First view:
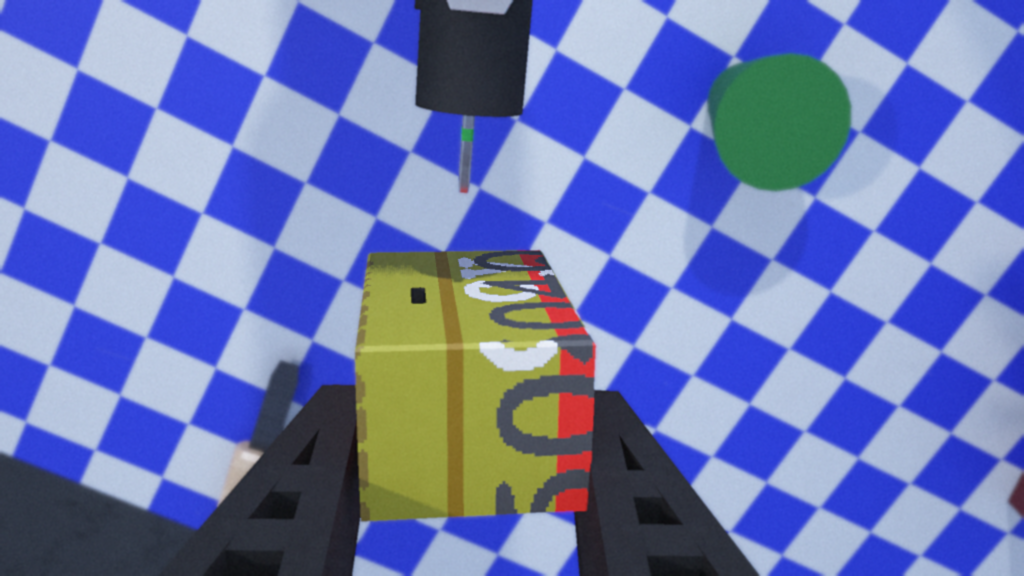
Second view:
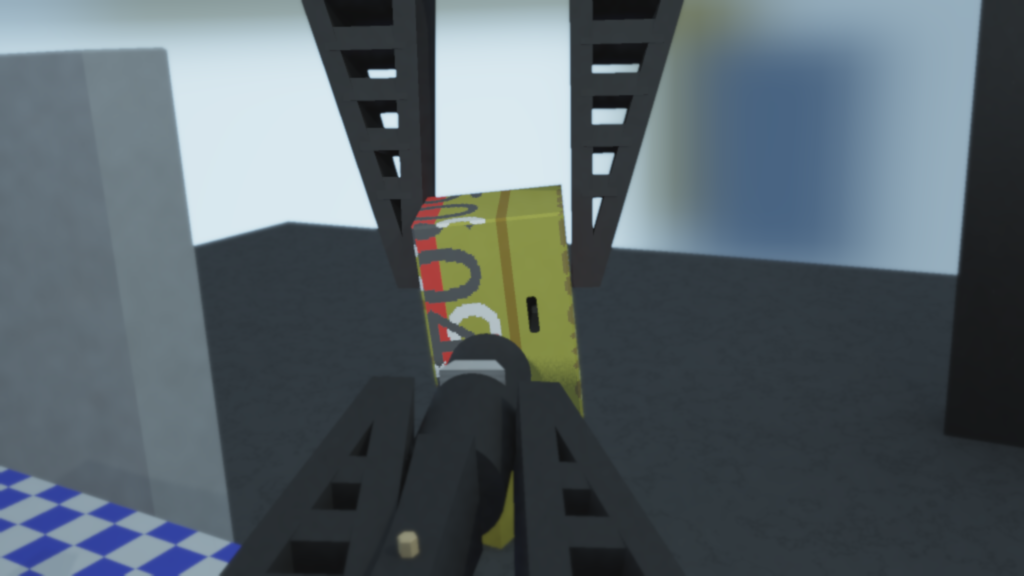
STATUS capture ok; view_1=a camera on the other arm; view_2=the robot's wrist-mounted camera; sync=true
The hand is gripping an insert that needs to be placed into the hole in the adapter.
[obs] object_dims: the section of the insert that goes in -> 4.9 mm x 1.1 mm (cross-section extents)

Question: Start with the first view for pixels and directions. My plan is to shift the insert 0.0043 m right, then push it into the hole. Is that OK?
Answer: No. That move goes the wrong way. Tilt the insert's tail end 4° left, pivoting on its tip. Roll it 3° counterclockwise, as seen from its tail end. Move the insert 0.0043 m left. Then guide it straight in.
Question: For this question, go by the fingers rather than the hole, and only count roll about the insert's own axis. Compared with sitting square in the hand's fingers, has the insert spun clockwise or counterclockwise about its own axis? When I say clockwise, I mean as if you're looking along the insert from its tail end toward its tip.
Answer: counterclockwise
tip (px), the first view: [463, 188]
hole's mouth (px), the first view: [418, 295]
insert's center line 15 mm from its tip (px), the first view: [475, 22]
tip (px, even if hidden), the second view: [497, 349]
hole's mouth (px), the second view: [533, 314]
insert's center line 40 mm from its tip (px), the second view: [436, 540]
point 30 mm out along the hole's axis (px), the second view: [528, 421]
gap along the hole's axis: 0.0103 m
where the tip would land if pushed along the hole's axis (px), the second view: [501, 318]
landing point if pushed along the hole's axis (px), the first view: [463, 293]
